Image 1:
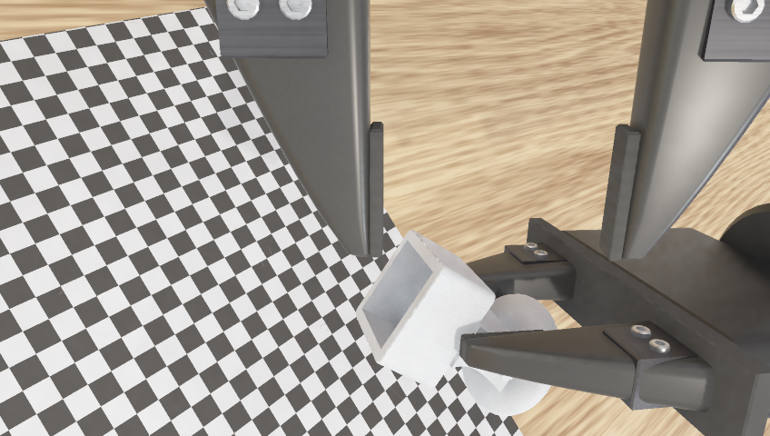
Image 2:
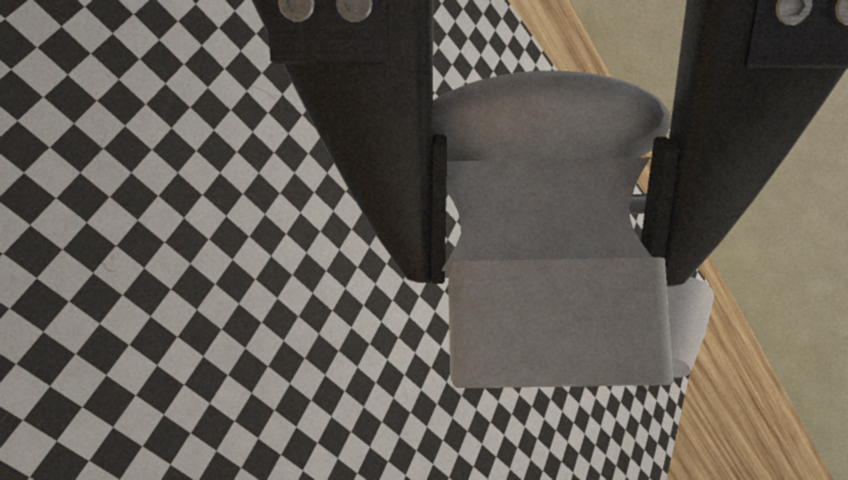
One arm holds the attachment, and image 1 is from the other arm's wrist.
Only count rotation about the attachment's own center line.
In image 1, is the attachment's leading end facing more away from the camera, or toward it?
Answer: Toward
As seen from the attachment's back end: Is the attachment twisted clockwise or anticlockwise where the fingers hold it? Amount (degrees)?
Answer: 0°
